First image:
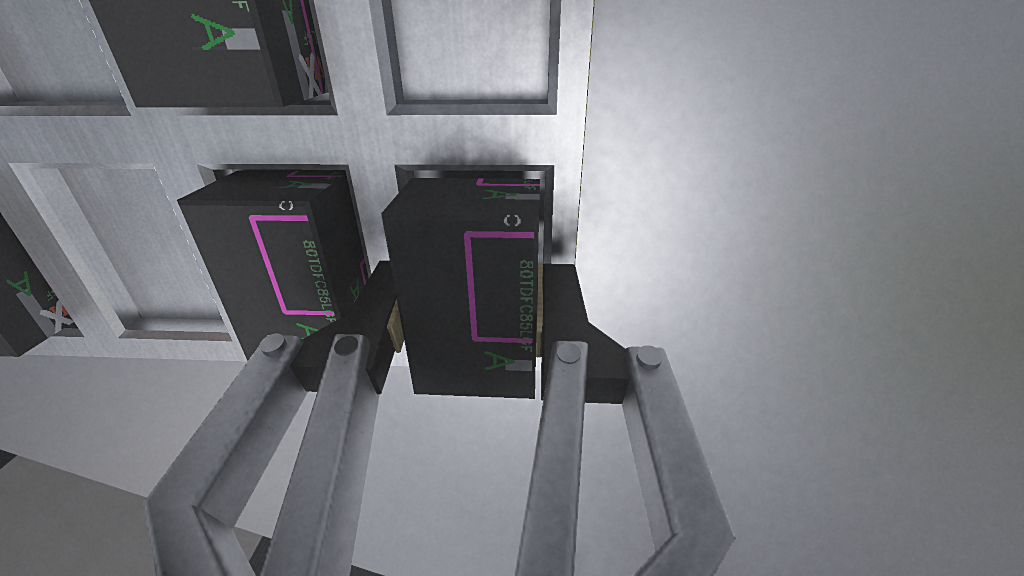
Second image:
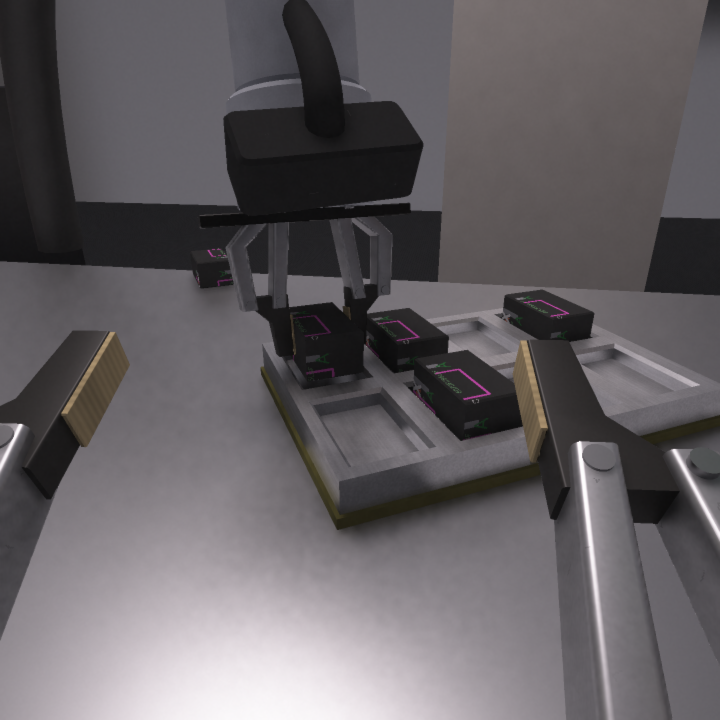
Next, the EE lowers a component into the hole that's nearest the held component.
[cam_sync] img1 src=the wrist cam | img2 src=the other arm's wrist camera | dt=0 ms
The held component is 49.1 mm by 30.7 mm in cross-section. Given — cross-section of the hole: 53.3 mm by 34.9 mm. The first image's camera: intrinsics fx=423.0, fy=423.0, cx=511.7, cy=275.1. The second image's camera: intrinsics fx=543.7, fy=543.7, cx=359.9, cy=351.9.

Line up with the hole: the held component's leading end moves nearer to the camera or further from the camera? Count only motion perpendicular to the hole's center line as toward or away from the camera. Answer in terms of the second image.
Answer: Further

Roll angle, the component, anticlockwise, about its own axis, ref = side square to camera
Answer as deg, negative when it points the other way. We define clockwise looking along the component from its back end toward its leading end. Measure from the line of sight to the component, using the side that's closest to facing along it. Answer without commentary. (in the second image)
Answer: +16.7
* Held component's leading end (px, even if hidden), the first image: [480, 266]
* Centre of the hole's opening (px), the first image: [479, 268]
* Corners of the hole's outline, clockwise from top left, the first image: [403, 172], [546, 173], [541, 345], [428, 341]
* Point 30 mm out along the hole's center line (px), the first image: [462, 337]
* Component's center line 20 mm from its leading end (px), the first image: [469, 309]
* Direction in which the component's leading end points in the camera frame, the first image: [0.06, -0.51, 0.86]
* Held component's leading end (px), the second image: [321, 359]
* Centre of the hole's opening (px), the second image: [321, 361]
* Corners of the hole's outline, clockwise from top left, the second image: [279, 347], [336, 339], [368, 376], [304, 387]
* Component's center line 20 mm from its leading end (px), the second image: [320, 325]
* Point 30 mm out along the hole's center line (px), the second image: [319, 310]
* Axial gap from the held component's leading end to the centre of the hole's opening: 2.2 mm
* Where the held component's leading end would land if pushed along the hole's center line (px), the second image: [321, 362]
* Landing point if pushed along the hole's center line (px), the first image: [481, 262]
